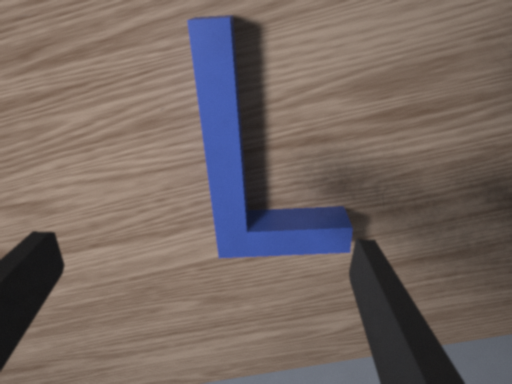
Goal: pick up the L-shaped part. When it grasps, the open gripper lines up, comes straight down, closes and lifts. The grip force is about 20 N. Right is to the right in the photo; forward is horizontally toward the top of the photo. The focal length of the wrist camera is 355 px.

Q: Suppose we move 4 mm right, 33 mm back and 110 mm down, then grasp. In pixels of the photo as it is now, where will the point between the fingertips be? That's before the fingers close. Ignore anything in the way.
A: (242, 174)

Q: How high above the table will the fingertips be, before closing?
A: 9 mm

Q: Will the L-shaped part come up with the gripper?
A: Yes
